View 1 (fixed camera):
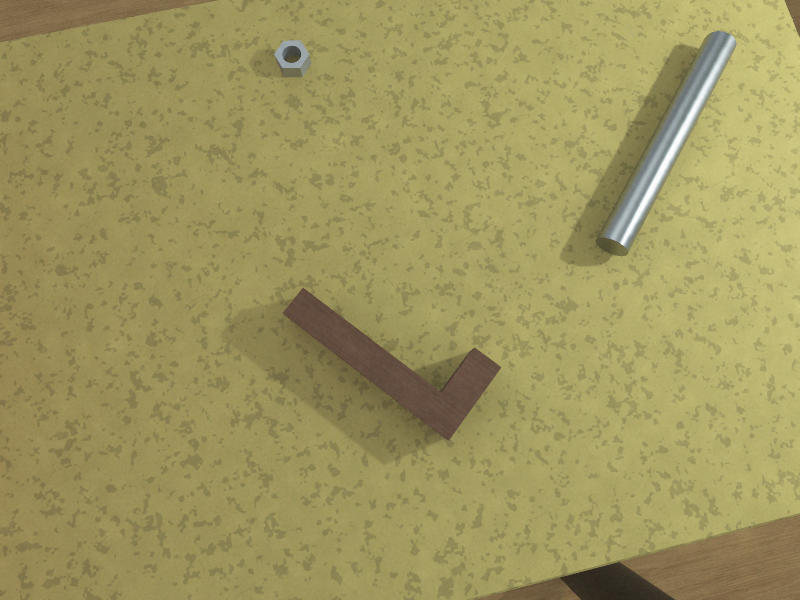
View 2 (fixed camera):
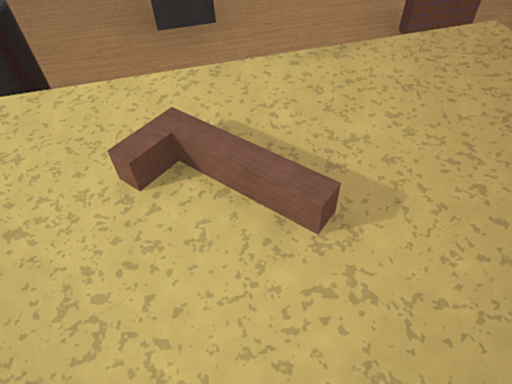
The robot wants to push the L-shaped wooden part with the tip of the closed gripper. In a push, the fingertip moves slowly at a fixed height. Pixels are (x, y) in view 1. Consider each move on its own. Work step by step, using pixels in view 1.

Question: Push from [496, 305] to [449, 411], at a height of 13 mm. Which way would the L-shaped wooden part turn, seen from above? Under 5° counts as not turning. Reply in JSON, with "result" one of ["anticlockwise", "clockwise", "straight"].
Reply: Center of mass: [394, 367]
Looking along the push, its line passes 51 mm left of the center of mass.
Pushing on the left turns it clockwise.
Answer: {"result": "clockwise"}

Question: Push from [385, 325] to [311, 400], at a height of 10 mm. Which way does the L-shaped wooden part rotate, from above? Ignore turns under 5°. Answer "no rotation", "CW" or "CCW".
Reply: Center of mass: [394, 367]
Looking along the push, its line passes 28 mm right of the center of mass.
Pushing on the right turns it counterclockwise.
Answer: CCW

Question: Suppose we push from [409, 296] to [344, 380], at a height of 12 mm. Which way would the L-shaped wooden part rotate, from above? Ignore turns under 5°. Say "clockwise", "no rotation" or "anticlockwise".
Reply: Center of mass: [394, 367]
Looking along the push, its line passes 25 mm right of the center of mass.
Pushing on the right turns it counterclockwise.
Answer: anticlockwise

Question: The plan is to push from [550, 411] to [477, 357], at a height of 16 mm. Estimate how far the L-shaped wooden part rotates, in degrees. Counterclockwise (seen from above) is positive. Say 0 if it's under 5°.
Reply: Center of mass: [394, 367]
Looking along the push, its line passes 44 mm right of the center of mass.
Pushing on the right turns it counterclockwise.
Answer: 9

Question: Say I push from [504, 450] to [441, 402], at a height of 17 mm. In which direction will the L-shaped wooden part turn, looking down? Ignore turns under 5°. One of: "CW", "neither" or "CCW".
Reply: Center of mass: [394, 367]
The line of the push goes through the center of mass.
That leaves almost no lever to turn it.
Answer: neither
